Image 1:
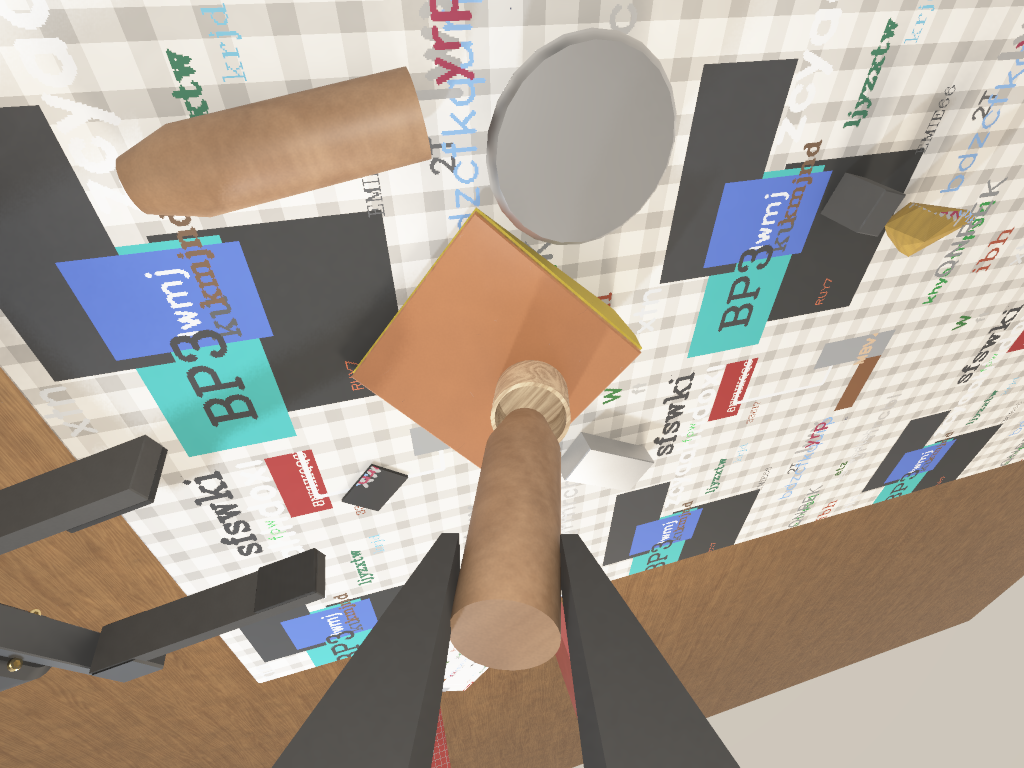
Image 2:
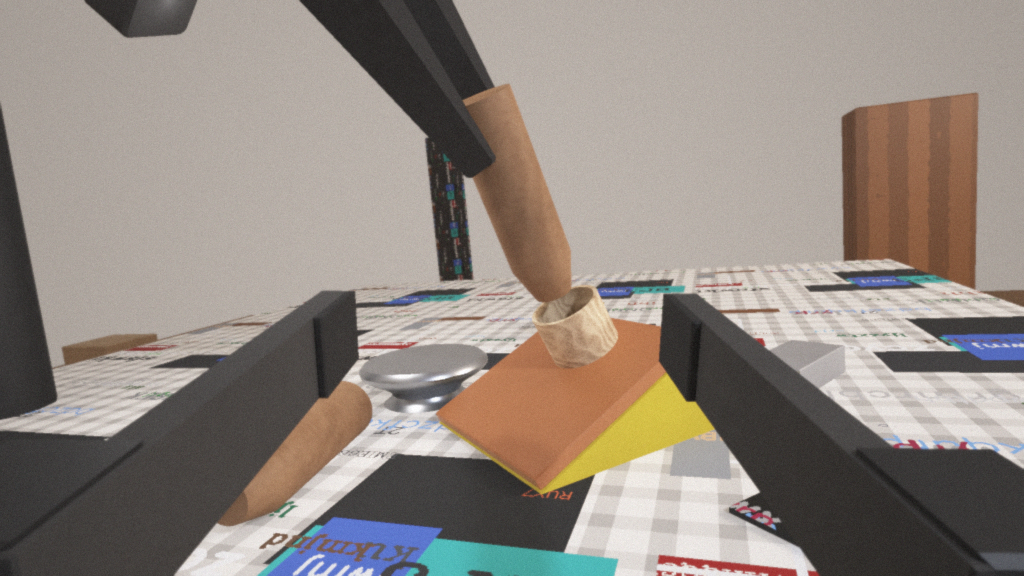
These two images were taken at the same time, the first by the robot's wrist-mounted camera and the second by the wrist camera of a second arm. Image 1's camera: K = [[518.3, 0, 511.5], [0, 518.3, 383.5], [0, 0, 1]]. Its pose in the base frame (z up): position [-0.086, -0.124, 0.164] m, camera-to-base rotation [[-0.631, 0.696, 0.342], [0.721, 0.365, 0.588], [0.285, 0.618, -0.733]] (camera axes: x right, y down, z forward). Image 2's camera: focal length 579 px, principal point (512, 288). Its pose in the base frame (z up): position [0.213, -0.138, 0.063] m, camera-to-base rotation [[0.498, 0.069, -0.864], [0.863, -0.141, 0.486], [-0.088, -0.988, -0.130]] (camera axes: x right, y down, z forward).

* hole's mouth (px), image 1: (530, 418)
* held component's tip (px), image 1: (525, 426)
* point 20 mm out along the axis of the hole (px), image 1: (529, 443)
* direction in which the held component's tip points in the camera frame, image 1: [0.08, -0.50, 0.86]
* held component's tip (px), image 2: (553, 291)
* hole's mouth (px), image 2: (563, 304)
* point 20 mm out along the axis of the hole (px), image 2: (545, 268)
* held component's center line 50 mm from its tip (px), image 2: (514, 192)
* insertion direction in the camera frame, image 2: [0.45, 0.83, 0.33]
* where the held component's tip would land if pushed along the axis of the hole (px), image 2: (561, 307)
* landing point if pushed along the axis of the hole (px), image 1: (526, 416)

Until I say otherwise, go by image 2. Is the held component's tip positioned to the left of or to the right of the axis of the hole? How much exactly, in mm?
left, 2 mm

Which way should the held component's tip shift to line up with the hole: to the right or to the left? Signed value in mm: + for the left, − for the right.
-2

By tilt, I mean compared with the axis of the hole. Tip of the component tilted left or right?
Left

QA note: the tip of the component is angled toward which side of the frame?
Left

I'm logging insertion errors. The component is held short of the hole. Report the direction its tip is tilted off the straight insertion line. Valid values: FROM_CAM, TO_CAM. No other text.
FROM_CAM

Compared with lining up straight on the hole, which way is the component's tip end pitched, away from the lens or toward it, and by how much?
Away from the lens, 4°

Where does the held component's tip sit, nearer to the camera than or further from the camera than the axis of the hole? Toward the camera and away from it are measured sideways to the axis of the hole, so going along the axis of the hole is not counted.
nearer

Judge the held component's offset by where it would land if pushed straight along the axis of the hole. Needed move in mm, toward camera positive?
-1 mm
